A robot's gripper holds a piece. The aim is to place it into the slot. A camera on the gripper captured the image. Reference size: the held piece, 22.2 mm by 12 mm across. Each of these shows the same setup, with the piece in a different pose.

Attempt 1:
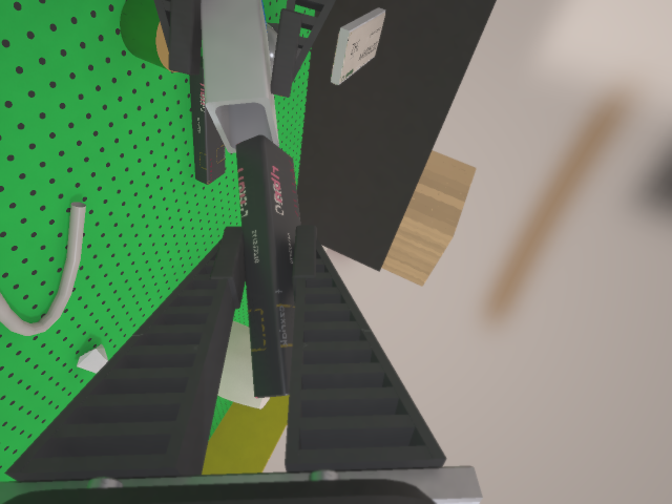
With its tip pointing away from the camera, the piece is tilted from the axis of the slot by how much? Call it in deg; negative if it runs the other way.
0
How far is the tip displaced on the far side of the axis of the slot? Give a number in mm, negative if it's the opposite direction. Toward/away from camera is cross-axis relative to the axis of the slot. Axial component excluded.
14.8
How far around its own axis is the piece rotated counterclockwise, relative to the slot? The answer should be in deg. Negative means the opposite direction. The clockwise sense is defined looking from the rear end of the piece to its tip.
26
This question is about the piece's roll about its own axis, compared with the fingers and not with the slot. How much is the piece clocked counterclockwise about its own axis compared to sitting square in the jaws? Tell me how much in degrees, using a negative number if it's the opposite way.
26
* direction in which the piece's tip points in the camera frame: [-0.13, -0.96, 0.25]

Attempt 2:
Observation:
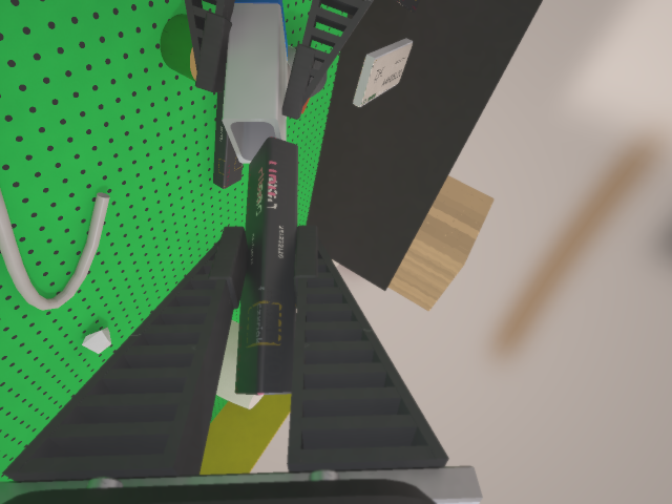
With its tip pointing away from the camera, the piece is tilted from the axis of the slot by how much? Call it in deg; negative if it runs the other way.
2
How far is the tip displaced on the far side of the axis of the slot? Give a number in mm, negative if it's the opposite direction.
2.1
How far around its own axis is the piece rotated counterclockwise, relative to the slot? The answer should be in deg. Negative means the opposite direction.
-29
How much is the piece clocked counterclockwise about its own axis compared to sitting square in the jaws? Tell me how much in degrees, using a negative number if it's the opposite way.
-29
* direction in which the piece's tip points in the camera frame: [-0.02, -0.94, 0.33]

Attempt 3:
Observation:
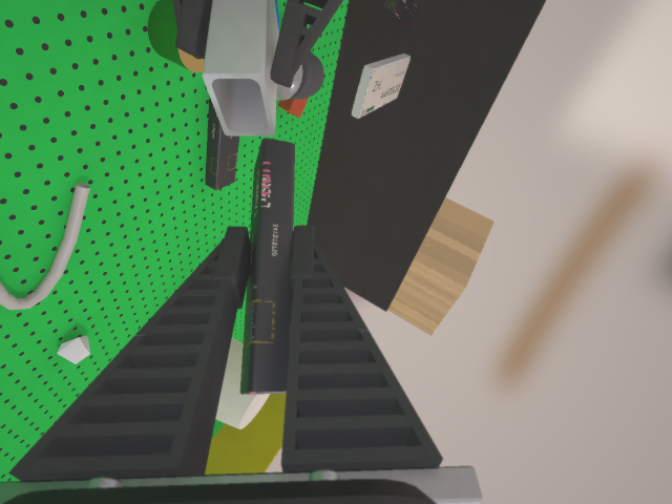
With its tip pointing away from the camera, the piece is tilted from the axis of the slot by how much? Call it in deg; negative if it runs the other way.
0
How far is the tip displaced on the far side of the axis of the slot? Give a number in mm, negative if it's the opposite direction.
17.1
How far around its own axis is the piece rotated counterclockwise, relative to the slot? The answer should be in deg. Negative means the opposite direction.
-18
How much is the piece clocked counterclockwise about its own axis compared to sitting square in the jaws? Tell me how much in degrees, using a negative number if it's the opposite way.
-18
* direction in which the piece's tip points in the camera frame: [-0.02, -0.93, 0.36]

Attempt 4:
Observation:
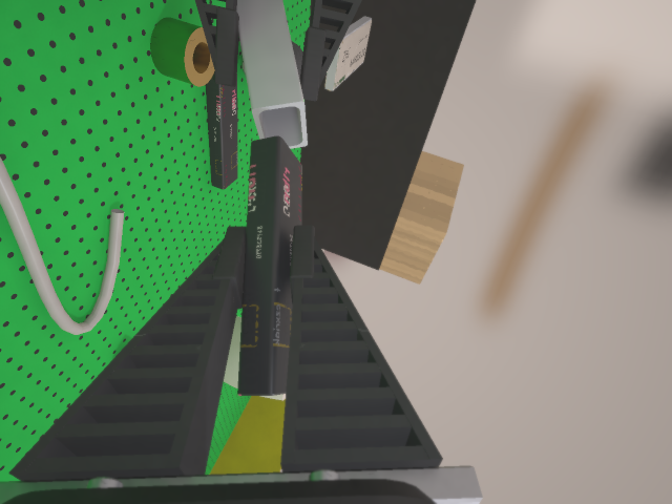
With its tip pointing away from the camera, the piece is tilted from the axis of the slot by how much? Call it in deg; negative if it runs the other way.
2
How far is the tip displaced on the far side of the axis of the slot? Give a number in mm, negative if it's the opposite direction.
-0.3
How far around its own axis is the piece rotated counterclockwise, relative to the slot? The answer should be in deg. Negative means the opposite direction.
18
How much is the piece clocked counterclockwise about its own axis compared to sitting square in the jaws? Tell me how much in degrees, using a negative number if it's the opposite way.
18
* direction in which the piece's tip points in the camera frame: [-0.02, -0.95, 0.30]

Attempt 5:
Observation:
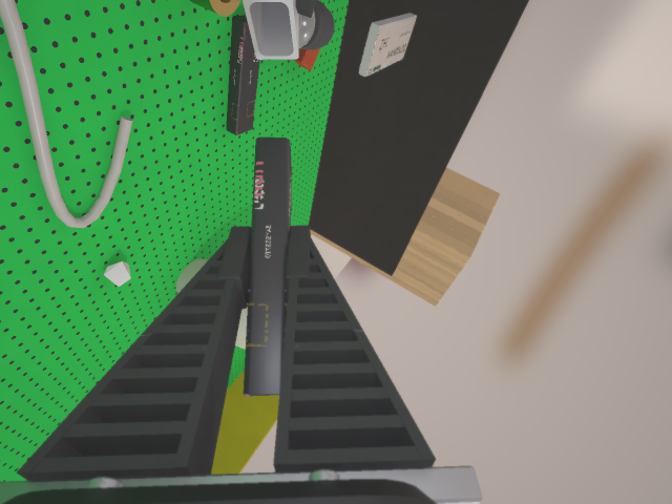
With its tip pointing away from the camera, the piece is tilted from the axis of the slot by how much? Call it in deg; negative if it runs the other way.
0
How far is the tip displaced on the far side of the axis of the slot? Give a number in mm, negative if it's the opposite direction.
4.5
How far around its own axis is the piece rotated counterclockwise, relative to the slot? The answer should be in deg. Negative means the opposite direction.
-4
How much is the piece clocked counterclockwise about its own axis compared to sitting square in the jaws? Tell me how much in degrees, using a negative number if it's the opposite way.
-3
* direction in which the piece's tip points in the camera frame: [-0.02, -0.95, 0.30]

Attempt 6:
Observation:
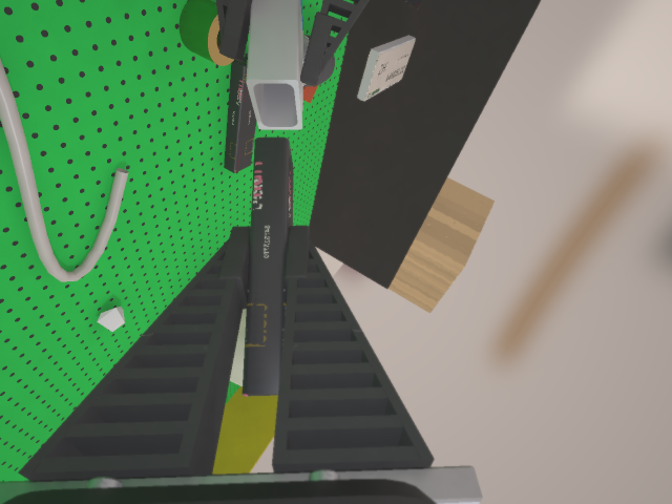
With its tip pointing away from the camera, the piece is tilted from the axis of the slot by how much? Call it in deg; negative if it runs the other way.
0
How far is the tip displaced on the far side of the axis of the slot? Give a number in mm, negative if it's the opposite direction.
0.0
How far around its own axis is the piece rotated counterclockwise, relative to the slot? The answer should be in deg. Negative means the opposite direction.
0
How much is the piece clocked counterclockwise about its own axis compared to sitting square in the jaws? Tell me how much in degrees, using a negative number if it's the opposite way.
0
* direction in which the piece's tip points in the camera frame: [-0.02, -0.95, 0.30]

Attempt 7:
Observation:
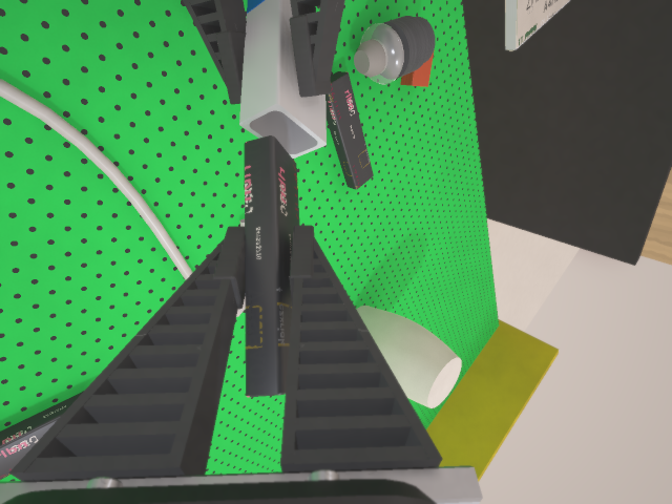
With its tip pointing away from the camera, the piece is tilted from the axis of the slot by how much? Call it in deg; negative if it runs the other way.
0
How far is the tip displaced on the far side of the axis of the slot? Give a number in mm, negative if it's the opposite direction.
4.4
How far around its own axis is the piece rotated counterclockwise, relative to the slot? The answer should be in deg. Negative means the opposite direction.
-17
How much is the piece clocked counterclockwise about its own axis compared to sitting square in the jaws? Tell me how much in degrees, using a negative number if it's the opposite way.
18
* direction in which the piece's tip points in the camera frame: [-0.08, -0.95, 0.29]

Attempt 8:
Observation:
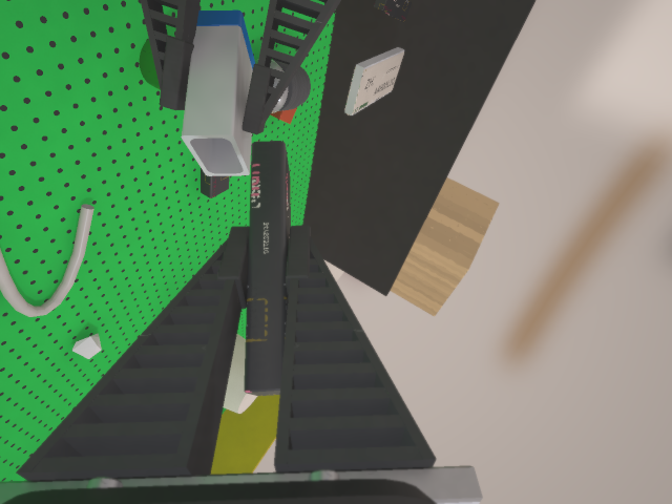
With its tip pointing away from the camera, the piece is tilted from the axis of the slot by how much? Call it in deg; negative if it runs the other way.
6
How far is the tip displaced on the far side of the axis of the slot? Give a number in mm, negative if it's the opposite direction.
-7.6
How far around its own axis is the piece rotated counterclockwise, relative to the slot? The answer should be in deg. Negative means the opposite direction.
-1
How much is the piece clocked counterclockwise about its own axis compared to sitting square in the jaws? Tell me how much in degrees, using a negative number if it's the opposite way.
0
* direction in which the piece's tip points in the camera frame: [-0.06, -0.92, 0.40]
